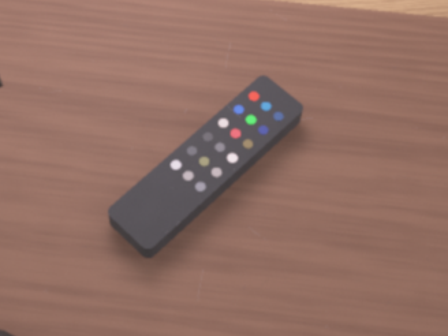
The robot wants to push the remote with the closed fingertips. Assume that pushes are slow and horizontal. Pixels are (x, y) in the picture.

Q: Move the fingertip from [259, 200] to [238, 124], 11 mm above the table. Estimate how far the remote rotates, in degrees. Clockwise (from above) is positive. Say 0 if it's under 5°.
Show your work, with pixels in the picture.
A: In the picture, it goes mostly up.
The center of mass is at [207, 163].
The push's line passes right of the center of mass.
Pushing up, right of the center of mass, turns it counterclockwise.
Answer: -24
